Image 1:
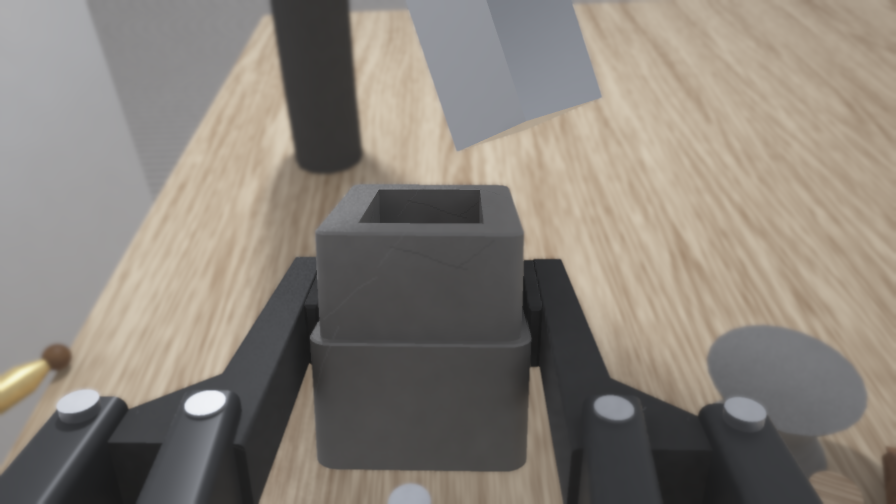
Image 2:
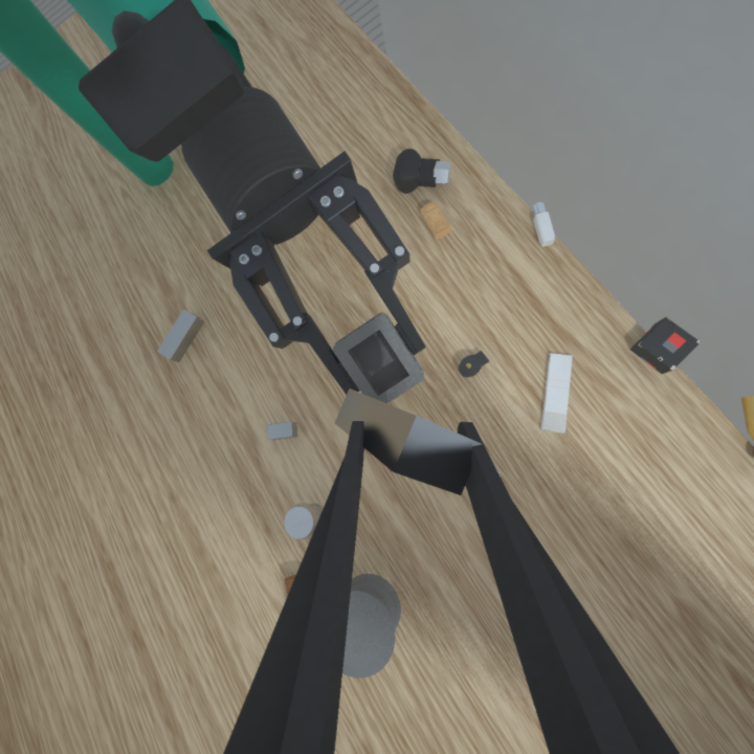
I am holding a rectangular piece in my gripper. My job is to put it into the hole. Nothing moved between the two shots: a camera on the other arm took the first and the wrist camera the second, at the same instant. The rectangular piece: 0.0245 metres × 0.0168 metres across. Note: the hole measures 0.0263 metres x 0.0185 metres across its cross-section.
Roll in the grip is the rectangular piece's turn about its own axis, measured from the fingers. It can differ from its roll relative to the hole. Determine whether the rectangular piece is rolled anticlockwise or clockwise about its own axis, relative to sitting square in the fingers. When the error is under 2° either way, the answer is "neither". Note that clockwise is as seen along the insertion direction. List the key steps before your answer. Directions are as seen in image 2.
Across its tip, its midline runs from x=358, y=432 to x=372, y=398
Square in the fingers, that would run from x=365, y=433 to x=365, y=397
So it's rolled about 24° clockwise
Answer: Clockwise
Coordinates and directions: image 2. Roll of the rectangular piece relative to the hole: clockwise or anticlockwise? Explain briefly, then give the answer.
Across its tip, its midline runs from x=358, y=432 to x=372, y=398
Matched to the hole, that would run from x=351, y=426 to x=379, y=404
So it's rolled about 31° anticlockwise
Answer: Anticlockwise
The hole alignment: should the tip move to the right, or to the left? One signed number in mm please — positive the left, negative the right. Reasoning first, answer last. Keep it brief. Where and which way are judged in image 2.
Tip at x=365, y=415, hole at x=378, y=363
Gap along the axis ≈ 11.3 mm
Pushed straight in, it lands at x=366, y=409
Its miss has a component of 12.1 px to the left
Scale that way ≈ 2.07 px/mm
Offset = 12.1 / 2.07 = 5.8 mm
Answer: -5.8
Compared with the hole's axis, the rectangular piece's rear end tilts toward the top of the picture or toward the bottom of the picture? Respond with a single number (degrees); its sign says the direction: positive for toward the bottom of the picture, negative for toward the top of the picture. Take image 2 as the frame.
-2
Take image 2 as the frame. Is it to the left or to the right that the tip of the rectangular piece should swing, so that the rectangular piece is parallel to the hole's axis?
Right
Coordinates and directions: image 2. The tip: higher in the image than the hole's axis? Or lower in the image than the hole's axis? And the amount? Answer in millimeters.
Lower, 22.8 mm
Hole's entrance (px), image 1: x=425, y=204
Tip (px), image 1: x=525, y=126
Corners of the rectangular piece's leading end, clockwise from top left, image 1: x=456, y=152, x=526, y=121, x=602, y=97, x=524, y=130
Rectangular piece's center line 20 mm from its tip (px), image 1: x=490, y=20
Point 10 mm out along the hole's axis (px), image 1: x=425, y=143
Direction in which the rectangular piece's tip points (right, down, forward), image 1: [0.32, 0.94, 0.08]
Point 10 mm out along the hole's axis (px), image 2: x=378, y=365
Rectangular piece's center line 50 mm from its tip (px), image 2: x=414, y=442
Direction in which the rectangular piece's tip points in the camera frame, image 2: [-0.37, -0.10, 0.92]
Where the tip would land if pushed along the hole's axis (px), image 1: x=523, y=187
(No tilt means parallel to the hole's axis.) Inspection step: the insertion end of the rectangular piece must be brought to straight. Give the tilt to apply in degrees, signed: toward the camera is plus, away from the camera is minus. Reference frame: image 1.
-10°
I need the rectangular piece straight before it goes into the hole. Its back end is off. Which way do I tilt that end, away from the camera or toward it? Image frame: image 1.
Toward the camera.
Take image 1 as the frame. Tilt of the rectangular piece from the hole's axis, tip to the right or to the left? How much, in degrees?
Right, 20°
